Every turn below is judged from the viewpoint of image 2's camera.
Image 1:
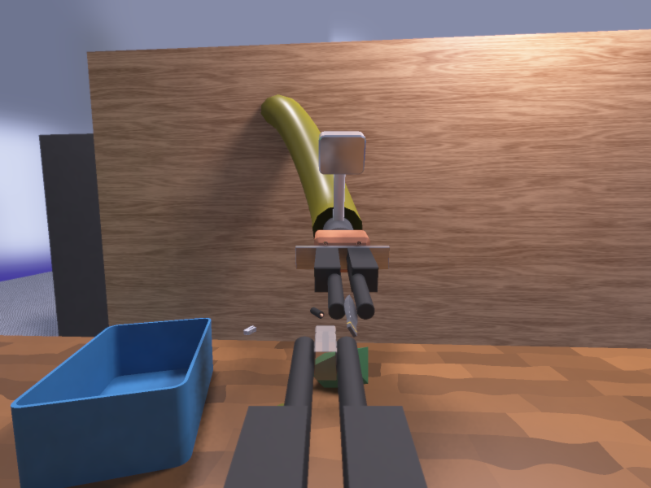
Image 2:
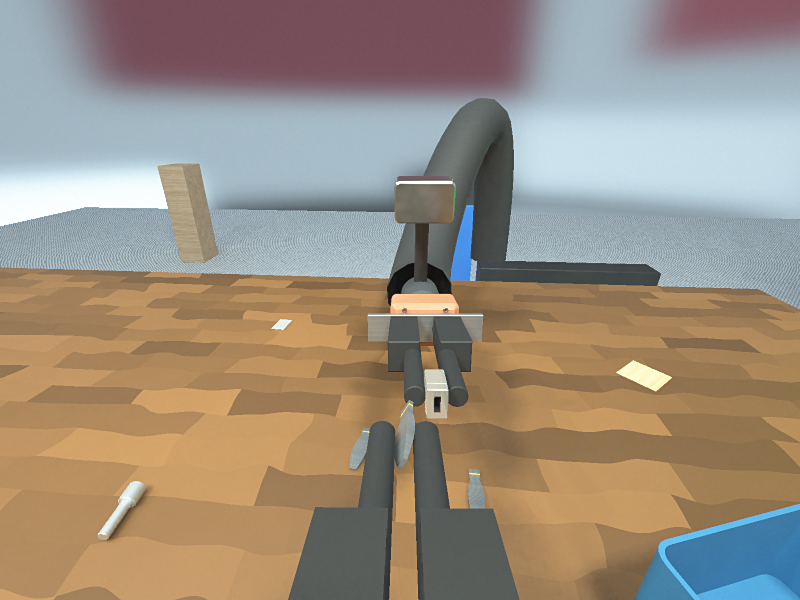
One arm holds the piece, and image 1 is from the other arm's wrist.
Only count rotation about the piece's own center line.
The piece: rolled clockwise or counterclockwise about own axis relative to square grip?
clockwise
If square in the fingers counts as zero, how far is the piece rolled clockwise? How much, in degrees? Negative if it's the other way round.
30.8
